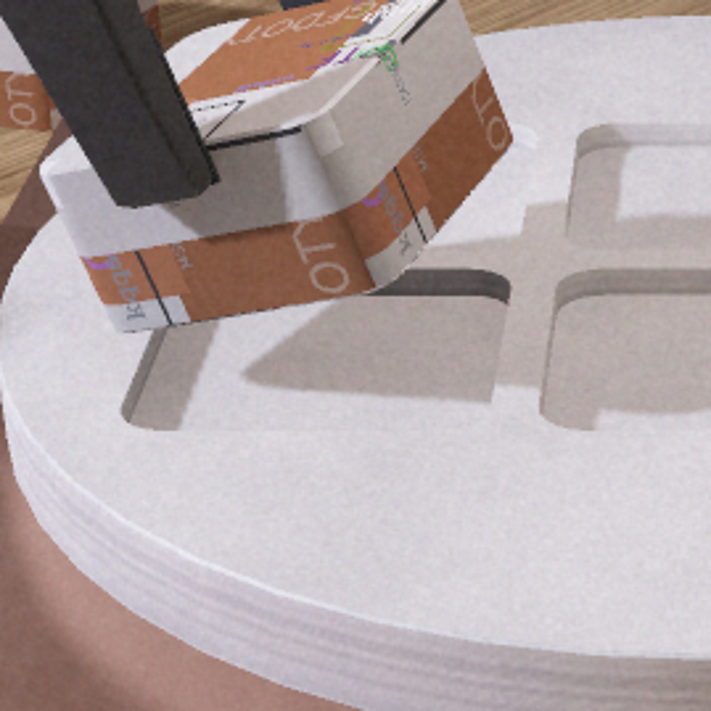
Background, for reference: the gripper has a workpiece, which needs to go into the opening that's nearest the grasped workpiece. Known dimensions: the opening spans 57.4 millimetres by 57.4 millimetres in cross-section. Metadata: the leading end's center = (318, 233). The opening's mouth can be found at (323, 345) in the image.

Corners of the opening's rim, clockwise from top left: (178, 269), (514, 268), (486, 430), (110, 430)

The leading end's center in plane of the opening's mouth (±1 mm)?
No
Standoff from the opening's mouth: 16 mm
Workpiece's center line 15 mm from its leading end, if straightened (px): (311, 147)
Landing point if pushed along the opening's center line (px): (325, 321)

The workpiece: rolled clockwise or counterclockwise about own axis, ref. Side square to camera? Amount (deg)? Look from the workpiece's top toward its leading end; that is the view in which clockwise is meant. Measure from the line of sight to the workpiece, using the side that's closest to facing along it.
Clockwise, 36°

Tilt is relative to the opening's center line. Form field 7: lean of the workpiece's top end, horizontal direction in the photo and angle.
Left, 18°

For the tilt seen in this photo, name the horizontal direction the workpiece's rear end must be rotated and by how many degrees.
Right, 18°

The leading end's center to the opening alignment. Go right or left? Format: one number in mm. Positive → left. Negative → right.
1

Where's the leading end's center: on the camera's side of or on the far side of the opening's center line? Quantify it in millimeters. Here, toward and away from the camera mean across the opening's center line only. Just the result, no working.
Far side, 9 mm

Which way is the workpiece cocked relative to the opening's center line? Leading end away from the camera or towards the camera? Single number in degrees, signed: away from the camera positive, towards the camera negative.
-4

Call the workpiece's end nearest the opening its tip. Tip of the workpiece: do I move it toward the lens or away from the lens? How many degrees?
Away from the lens, 4°

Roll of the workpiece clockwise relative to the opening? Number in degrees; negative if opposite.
19
